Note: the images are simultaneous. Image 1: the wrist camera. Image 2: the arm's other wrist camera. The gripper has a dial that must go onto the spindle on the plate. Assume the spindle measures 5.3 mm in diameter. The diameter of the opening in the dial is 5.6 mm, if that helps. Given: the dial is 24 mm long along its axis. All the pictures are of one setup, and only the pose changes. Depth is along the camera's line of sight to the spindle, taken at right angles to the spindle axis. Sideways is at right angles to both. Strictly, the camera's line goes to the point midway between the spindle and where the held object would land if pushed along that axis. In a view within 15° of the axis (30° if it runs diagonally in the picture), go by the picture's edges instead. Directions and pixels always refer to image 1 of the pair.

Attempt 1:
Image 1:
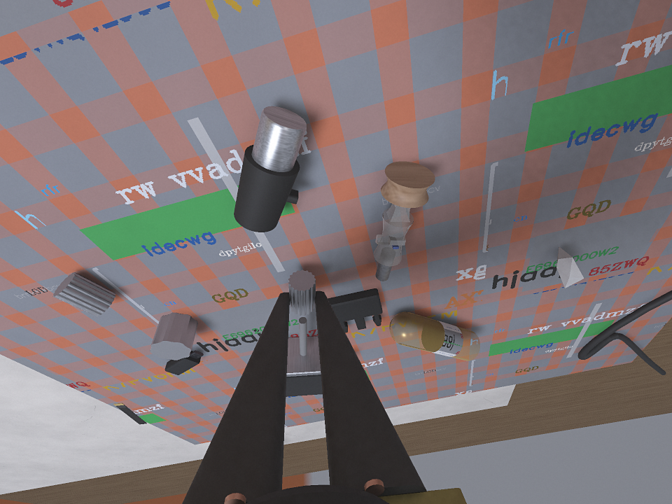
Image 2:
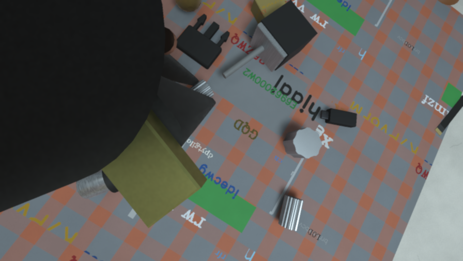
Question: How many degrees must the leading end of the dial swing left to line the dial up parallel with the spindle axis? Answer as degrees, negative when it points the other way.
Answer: 0
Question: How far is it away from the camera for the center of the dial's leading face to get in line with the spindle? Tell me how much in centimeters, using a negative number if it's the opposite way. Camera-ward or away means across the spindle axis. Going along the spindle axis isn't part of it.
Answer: 0.00
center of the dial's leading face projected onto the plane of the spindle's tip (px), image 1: (302, 320)
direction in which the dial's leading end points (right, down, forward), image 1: [-0.06, 0.73, 0.69]
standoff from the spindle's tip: 1.70 cm

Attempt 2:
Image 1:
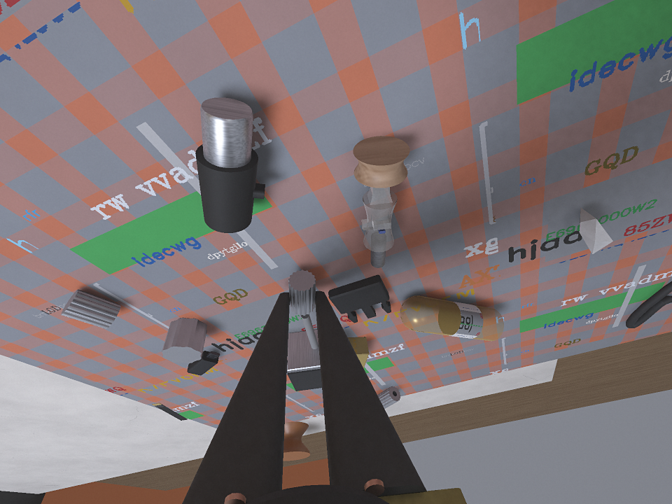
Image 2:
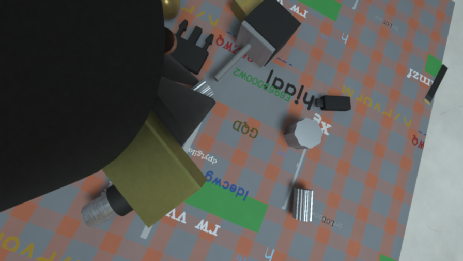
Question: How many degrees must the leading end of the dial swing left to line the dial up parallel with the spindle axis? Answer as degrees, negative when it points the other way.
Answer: -9
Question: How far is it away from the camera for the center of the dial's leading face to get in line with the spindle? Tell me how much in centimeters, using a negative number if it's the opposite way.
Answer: -0.14
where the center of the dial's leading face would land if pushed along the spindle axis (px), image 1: (305, 313)
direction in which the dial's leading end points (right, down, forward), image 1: [-0.06, 0.73, 0.69]
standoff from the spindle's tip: 0.93 cm

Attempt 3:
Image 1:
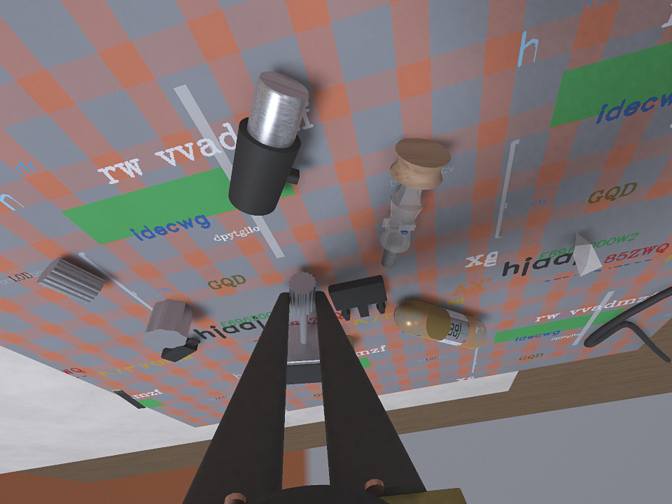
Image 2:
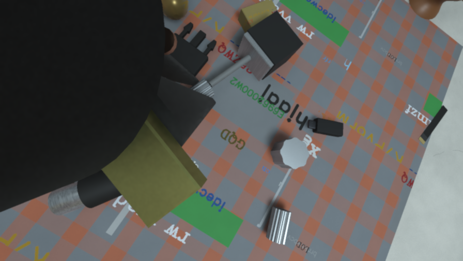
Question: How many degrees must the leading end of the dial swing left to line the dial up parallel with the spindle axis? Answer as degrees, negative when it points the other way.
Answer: -1
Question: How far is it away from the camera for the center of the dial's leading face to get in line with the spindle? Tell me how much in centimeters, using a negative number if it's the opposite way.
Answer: -0.09
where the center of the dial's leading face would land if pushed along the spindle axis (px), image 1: (302, 307)
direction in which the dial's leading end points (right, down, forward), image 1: [-0.08, 0.67, 0.73]
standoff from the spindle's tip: 0.23 cm

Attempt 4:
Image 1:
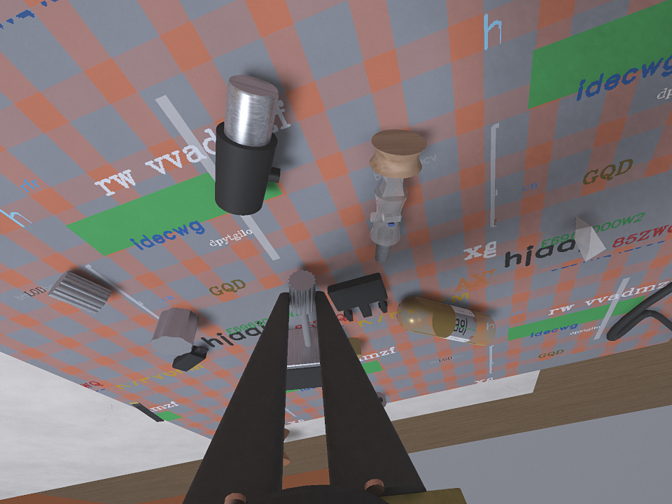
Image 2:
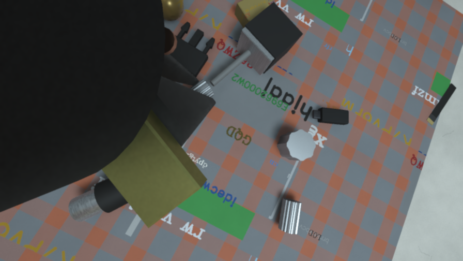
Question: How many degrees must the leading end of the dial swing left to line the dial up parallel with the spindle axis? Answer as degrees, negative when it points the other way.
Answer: -5
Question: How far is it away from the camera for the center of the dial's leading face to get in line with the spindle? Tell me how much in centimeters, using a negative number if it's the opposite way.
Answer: -0.01
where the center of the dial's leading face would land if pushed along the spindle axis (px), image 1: (303, 309)
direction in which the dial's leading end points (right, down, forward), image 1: [-0.06, 0.73, 0.69]
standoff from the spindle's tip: 0.47 cm

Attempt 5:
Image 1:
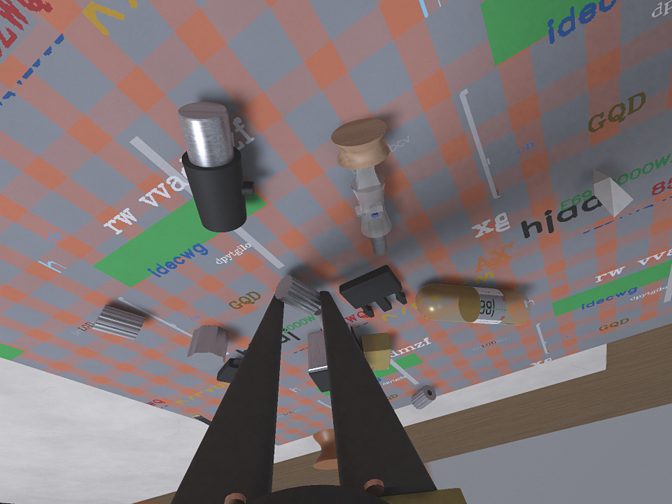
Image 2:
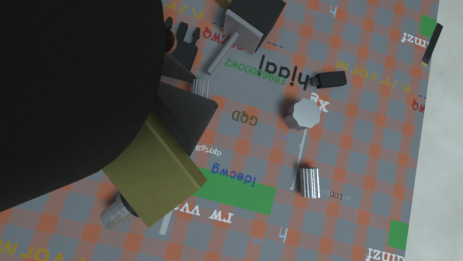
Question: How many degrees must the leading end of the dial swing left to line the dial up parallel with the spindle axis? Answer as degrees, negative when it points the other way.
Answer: 27
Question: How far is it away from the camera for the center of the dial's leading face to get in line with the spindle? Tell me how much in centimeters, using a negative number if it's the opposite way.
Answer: 0.00
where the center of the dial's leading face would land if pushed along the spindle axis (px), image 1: (317, 312)
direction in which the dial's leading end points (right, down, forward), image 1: [0.68, 0.51, 0.53]
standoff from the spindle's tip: 0.96 cm
